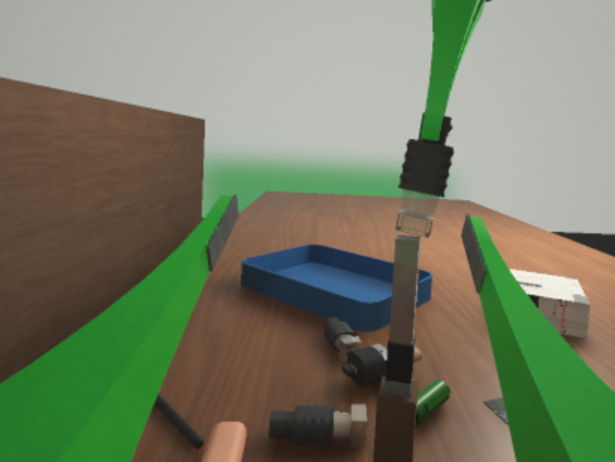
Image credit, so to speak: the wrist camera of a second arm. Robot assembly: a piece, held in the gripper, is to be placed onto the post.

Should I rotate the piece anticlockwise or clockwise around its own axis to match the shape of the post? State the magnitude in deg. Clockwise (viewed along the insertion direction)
clockwise, 2°
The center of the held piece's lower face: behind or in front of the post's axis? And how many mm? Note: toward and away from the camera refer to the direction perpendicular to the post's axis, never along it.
Unclear from this view: probably between 3.0 mm behind and 19.0 mm behind. A closer look or another angle would help.
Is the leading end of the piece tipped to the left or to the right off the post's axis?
left
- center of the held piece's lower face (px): (412,231)
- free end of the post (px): (408,237)
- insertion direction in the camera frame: [-0.06, 1.00, 0.06]
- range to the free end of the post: 22.2 cm
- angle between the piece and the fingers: 7°
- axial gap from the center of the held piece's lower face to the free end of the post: 1.8 mm
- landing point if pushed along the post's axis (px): (412,234)
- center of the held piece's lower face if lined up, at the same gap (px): (408,234)
